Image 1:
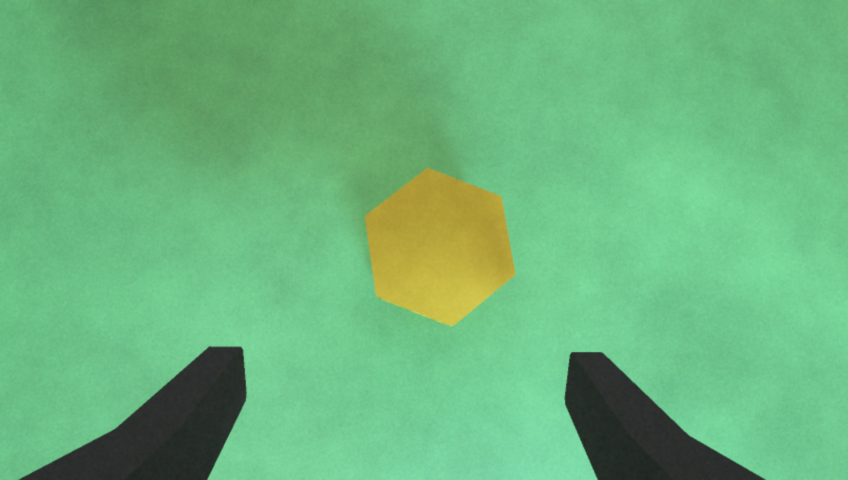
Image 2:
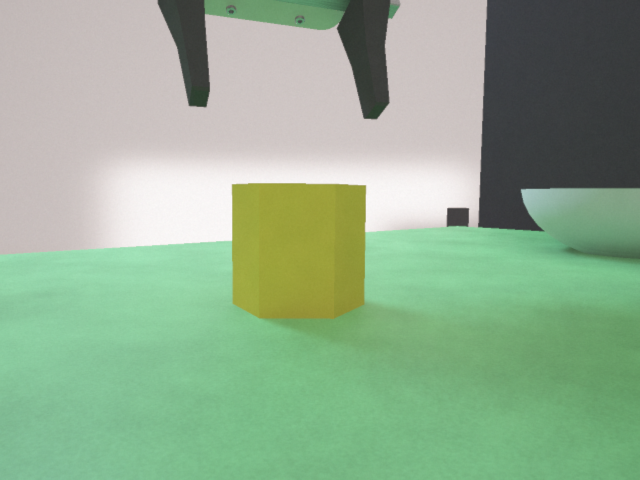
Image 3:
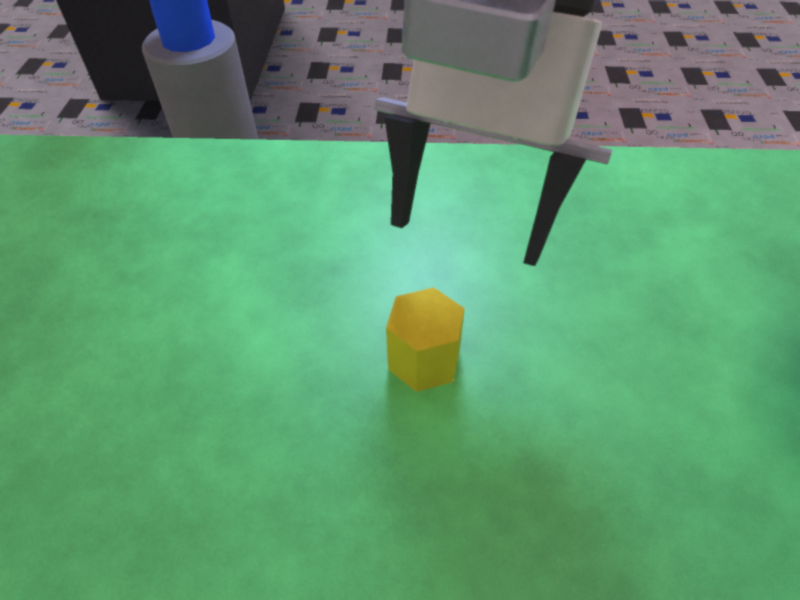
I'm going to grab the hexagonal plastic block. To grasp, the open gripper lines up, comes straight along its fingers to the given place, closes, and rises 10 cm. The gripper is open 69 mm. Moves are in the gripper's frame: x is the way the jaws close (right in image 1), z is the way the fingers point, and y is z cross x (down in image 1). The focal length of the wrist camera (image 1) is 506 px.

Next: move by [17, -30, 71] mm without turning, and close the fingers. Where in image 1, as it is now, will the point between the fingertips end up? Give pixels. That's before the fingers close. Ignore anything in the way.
[463, 181]

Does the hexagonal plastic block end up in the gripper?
Yes
